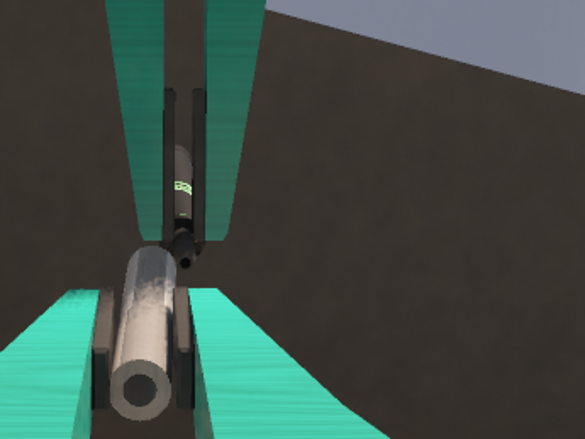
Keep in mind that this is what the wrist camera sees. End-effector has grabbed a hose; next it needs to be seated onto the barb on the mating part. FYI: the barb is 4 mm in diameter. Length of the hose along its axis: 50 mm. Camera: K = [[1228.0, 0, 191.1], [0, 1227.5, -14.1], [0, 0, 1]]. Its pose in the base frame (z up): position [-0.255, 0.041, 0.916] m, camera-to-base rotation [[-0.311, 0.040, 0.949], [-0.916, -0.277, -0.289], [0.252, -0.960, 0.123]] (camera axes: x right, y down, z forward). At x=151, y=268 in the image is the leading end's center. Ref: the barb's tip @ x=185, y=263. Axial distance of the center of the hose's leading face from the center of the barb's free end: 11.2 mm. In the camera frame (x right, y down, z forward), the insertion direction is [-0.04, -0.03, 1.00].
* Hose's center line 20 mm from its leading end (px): x=147, y=310
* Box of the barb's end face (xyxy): [176, 254, 194, 271]
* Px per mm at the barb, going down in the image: 5.5
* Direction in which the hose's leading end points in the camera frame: [0.00, -0.09, 1.00]
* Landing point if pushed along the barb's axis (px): x=151, y=252
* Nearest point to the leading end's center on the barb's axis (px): x=187, y=280
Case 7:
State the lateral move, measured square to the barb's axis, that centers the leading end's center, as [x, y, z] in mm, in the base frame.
[-1.5, -6.2, -0.4]
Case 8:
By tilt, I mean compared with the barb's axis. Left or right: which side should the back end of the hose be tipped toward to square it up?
Right
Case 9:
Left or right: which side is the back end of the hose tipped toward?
Left
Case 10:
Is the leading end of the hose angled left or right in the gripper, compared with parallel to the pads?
Right
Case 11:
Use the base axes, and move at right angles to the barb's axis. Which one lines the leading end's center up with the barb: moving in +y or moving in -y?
-y
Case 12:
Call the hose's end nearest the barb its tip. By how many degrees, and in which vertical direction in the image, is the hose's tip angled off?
3° up
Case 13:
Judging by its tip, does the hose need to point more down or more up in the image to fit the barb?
down
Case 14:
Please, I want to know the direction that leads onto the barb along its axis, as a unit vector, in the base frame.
[0.96, -0.25, 0.14]
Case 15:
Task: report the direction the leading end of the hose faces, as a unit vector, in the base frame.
[0.94, -0.26, 0.21]
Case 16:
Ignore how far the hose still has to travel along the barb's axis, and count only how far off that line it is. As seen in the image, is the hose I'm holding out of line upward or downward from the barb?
upward
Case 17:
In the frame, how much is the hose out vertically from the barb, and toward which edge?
2.0 mm, toward the top edge
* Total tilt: 4°
